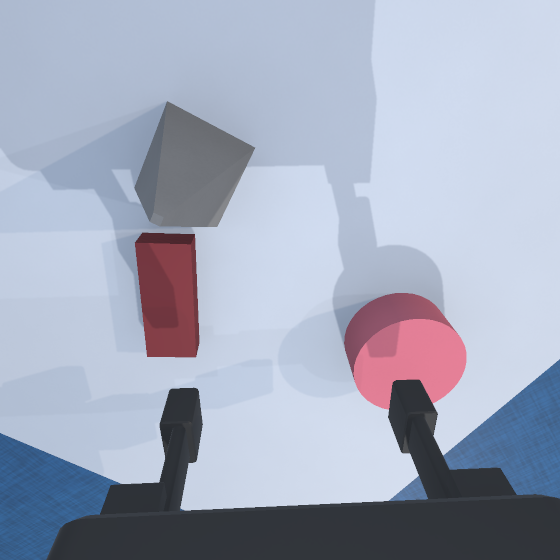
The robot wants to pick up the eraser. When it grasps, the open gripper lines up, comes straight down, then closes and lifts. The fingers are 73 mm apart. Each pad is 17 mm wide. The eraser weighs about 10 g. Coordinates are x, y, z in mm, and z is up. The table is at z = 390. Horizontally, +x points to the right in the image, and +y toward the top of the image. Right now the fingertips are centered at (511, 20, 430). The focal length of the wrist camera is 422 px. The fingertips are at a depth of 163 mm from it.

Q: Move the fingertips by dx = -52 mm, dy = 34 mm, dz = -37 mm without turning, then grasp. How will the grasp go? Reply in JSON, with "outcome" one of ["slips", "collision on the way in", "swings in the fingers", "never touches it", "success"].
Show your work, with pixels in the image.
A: Open fingertips: (82, 286) and (255, 281)
Their height above the table: 3 mm
Way in: clear.
The fingers overlap it by 9 mm from their tips.
Width at the pads: 21 mm
Once gripped, the pads press on it head-on.
Weight: about 10 g
Center of mass: (170, 297), 5 mm horizontally from the middle of where it's gripped
The pads can hold that.
Answer: {"outcome": "success"}

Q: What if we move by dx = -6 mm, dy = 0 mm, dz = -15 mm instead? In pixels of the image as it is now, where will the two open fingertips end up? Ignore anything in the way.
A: (190, 382) and (365, 376)

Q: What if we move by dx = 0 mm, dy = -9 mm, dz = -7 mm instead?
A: (204, 412) and (383, 405)

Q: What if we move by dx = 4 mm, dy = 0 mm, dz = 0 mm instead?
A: (210, 406) and (399, 399)

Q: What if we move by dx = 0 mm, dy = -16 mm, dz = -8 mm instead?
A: (206, 423) and (380, 416)

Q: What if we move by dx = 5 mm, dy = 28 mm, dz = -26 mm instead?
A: (215, 309) and (391, 303)

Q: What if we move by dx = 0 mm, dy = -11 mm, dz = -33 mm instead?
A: (211, 375) and (367, 370)

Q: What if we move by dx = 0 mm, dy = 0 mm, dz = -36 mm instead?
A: (210, 352) and (368, 346)
